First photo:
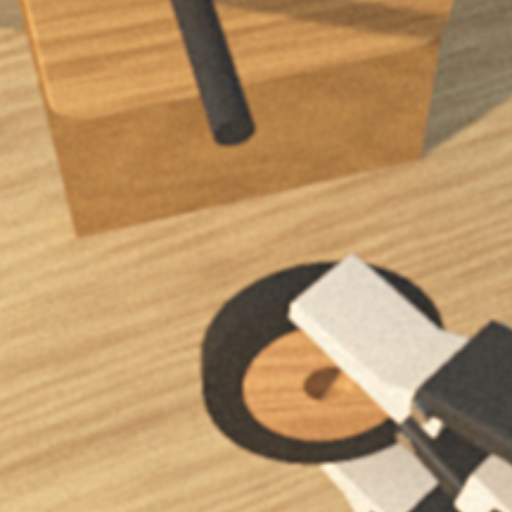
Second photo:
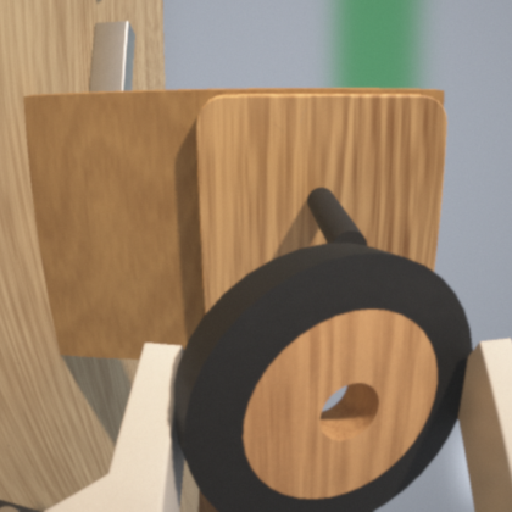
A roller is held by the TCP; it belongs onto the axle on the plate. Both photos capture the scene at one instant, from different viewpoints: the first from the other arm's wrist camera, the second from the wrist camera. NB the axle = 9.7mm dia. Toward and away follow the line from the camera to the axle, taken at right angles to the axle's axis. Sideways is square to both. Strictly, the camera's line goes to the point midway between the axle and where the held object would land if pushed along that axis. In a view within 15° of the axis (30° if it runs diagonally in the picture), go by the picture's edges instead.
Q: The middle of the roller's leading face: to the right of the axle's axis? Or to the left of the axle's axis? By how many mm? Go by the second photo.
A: left, 16.9 mm
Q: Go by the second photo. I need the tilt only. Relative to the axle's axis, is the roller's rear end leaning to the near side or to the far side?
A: near side
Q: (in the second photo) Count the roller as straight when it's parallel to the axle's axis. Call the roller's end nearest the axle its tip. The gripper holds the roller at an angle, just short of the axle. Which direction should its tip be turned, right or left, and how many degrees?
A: Right, 19.8 degrees
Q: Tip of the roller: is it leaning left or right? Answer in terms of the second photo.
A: Left.
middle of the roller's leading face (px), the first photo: (323, 349)
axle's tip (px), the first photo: (234, 133)
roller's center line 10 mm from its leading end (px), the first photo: (328, 384)
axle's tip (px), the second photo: (349, 247)
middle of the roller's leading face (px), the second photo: (321, 386)
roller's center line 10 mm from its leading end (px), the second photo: (350, 412)
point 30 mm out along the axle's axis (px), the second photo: (382, 301)
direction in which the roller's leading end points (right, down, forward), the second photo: [-0.36, 0.01, 0.93]
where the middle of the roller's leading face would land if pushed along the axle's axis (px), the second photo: (290, 272)
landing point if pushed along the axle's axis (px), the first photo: (262, 168)
